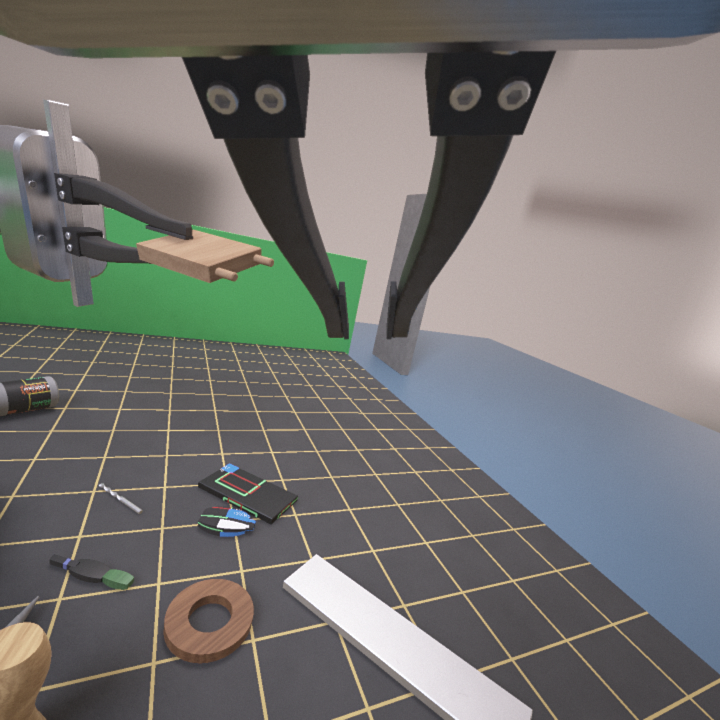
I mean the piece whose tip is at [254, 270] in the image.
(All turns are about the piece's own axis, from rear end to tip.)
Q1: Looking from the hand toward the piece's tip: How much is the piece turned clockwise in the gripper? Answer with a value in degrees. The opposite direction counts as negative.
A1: 10
